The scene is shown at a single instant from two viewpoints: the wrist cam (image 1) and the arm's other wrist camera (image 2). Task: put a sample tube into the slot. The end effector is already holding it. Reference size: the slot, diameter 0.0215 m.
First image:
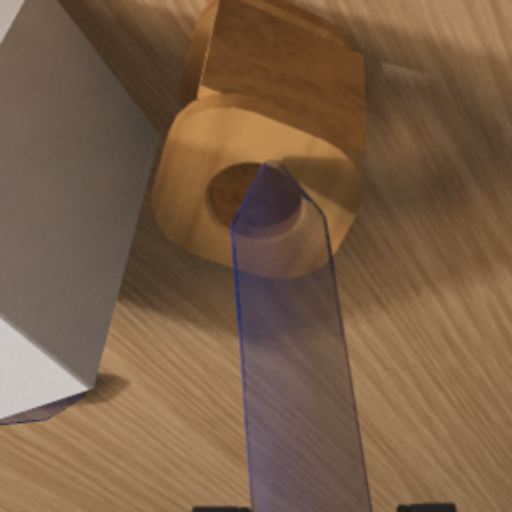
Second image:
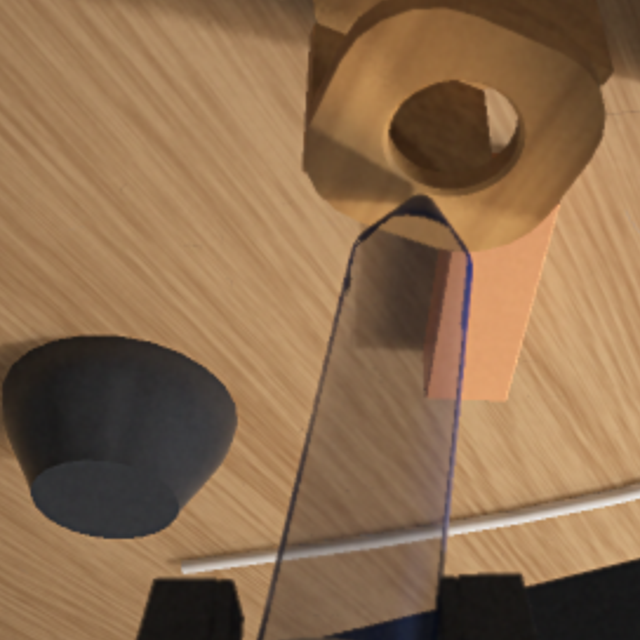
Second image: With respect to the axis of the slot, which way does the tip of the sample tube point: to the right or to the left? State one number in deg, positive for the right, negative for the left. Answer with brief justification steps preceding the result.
Tip at [421, 206]
50 mm back along its center line: [386, 411]
If it were straight, that would be at [432, 445]
The difference has a component of 41.8 px to the left
At about 7.24 px/mm, that's 41.8 / 7.24 = 5.8 mm
Its back end leans asin(5.8 / 50) = 7° that way, so its tip points to the right
=> 7
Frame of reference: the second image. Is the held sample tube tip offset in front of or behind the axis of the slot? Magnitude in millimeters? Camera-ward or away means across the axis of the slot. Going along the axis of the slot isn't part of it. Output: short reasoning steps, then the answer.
The second image: tip at [421, 206], slot at [453, 140]
The first image: tip at [272, 168], slot at [255, 205]
Let g be the gap along the axis, d the offset away from the second image's camera, and s the offset to the right in the second image
s ≈ -6.1 mm
In the second image it looks 10.1 mm out along the axis: 0.61 g + 0.79 d + 0.02 s = 10.1
In the first image it looks -8.1 mm out along the axis: 0.62 g - 0.75 d + 0.23 s = -8.1
Solving: g = 2.5 mm, d = 11.0 mm
=> 11.0 mm behind
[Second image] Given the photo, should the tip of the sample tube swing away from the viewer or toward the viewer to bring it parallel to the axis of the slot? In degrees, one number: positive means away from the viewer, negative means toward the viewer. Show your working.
Tip at [421, 206]
50 mm back along its center line: [386, 411]
If it were straight, that would be at [432, 445]
The difference has a component of 31.9 px toward the viewer
At about 4.36 px/mm, that's 31.9 / 4.36 = 7.3 mm
Its back end leans asin(7.3 / 50) = 8° that way, so its tip points away from the viewer
=> -8
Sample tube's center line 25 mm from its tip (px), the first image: [282, 257]
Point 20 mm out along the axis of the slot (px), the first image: [248, 264]
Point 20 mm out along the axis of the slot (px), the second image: [460, 224]
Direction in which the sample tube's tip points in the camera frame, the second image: [0.12, -0.71, 0.70]
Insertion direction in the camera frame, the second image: [-0.01, -0.80, 0.60]
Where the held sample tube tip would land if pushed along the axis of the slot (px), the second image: [420, 197]
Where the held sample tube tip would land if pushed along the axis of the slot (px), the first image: [273, 161]
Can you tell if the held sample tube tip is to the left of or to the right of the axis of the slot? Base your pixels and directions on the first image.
Right
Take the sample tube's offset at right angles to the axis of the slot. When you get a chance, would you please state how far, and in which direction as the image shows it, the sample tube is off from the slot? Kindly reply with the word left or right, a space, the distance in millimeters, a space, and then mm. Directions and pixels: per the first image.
right 2.8 mm
